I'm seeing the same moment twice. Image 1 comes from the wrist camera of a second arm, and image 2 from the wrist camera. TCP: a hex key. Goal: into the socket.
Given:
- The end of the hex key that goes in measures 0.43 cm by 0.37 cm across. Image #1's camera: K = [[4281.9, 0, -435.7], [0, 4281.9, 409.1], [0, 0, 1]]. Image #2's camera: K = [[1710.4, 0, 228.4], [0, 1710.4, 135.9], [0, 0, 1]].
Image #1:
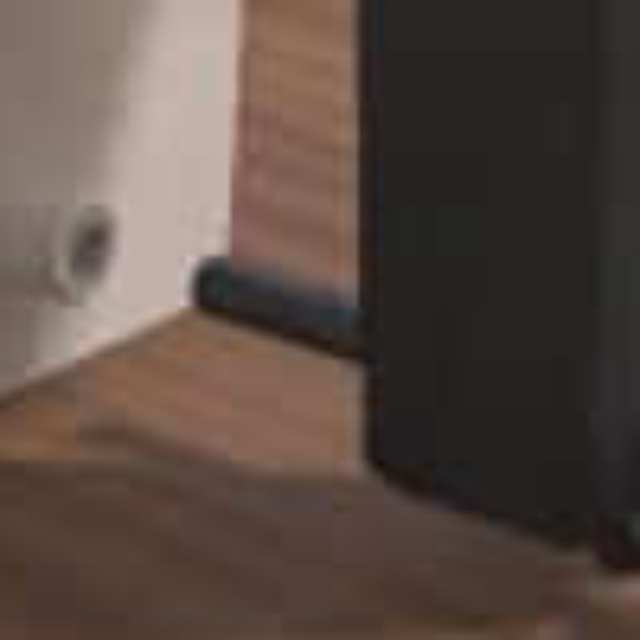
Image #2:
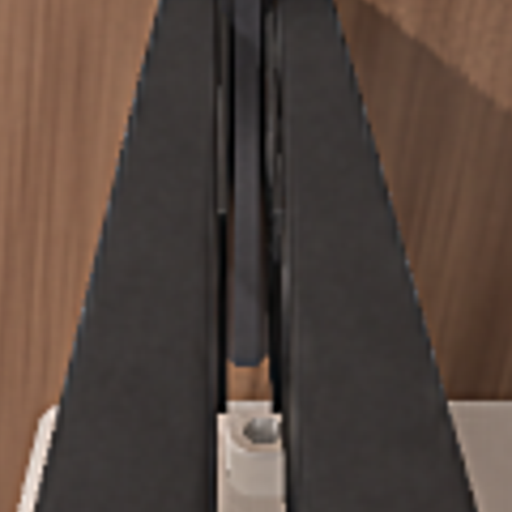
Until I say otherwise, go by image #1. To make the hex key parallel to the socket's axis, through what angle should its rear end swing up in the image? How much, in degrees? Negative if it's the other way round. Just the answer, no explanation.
1
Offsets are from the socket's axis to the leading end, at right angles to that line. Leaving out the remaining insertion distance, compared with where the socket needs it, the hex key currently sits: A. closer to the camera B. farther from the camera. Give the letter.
B
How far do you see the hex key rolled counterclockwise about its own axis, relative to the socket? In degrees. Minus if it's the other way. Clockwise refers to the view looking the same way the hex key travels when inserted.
3
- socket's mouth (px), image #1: [89, 252]
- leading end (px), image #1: [205, 281]
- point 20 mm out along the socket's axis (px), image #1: [329, 327]
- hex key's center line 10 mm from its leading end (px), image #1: [323, 320]
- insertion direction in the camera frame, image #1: [-0.72, -0.27, 0.64]
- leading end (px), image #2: [246, 356]
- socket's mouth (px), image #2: [264, 430]
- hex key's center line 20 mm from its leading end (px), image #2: [246, 176]
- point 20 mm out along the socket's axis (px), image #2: [256, 259]
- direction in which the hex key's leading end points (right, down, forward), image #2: [0.00, 0.88, 0.48]
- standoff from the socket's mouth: 8.8 mm
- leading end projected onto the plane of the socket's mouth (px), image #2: [249, 429]
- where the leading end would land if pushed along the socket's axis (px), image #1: [101, 249]
